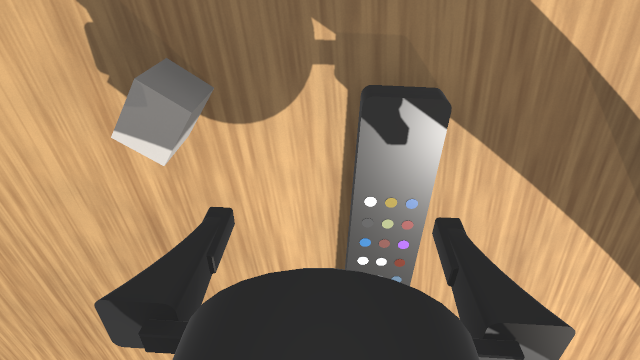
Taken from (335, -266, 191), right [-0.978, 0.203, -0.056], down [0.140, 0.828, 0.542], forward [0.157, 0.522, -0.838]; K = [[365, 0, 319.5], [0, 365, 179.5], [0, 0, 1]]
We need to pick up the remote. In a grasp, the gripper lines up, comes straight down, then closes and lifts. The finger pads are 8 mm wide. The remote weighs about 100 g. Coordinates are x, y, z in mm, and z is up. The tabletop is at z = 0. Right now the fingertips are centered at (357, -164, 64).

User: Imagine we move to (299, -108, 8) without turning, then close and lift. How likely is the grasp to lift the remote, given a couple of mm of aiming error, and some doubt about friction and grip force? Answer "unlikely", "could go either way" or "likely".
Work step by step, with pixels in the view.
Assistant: Open fingertips: (372, 218) and (515, 225)
Their height above the table: 8 mm
Way in: a finger hits the remote at (356, 232).
Answer: unlikely

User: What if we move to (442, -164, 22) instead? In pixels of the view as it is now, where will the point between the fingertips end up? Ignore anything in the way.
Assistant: (190, 192)

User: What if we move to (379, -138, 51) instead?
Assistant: (301, 248)
